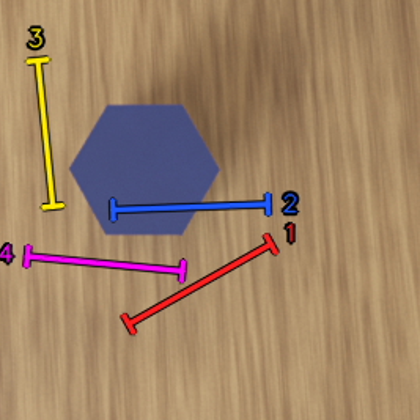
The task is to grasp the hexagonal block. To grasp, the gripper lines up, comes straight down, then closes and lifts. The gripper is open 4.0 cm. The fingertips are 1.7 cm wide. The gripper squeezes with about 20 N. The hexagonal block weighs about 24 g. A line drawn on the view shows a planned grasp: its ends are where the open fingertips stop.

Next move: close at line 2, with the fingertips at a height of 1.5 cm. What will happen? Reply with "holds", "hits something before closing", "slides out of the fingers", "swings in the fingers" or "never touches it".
hits something before closing
